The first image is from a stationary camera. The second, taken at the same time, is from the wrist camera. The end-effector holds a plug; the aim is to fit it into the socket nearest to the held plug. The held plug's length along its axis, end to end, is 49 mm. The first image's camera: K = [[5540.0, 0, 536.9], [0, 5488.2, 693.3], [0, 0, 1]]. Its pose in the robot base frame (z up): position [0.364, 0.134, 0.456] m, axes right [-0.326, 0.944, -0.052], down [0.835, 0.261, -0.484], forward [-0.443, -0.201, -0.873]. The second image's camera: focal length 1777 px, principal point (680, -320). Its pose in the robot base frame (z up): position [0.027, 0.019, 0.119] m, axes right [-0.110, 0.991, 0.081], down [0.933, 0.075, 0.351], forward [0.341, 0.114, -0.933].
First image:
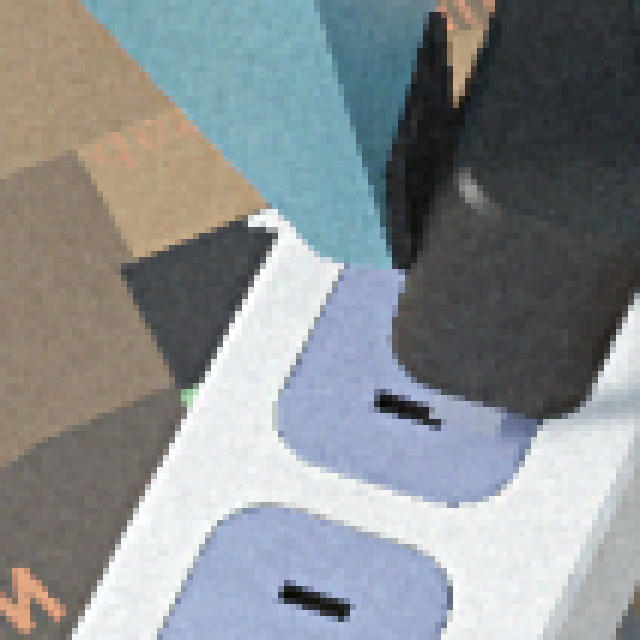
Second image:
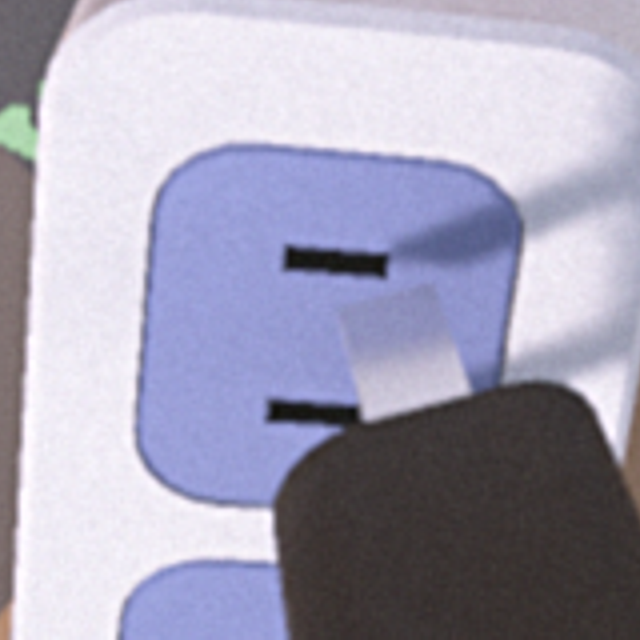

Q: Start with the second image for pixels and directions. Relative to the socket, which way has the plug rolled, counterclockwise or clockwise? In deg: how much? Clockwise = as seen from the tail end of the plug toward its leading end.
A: 10.4° counterclockwise

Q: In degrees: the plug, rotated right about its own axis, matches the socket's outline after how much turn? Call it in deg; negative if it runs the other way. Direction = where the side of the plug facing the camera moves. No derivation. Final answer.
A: +10.4

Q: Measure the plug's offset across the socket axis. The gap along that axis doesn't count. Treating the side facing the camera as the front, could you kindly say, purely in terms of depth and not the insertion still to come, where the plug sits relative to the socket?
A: Behind it

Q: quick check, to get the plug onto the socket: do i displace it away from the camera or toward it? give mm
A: toward the camera, 0.7 mm
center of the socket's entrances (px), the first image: (435, 355)
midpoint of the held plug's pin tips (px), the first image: (477, 363)
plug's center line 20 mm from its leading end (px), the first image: (519, 263)
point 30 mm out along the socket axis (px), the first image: (412, 174)
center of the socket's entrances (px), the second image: (326, 339)
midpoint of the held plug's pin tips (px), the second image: (392, 375)
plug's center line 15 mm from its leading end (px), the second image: (442, 552)
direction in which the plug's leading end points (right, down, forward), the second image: [-0.34, -0.36, 0.87]
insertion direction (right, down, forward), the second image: [-0.08, -0.35, 0.93]
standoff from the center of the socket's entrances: 2.2 mm
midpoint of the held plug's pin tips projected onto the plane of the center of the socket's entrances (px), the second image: (395, 352)
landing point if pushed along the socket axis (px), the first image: (479, 375)
